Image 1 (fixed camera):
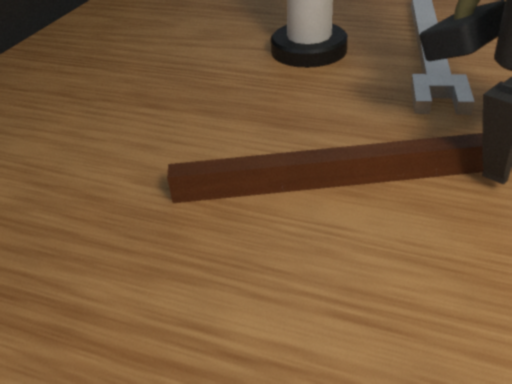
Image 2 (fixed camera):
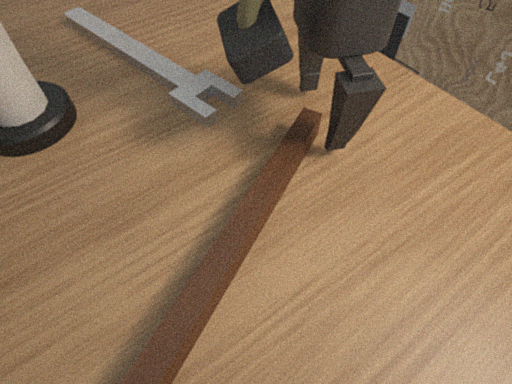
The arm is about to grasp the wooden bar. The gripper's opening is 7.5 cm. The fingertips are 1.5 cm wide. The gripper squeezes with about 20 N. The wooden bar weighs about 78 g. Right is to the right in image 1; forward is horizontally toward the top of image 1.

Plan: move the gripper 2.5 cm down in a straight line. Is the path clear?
No
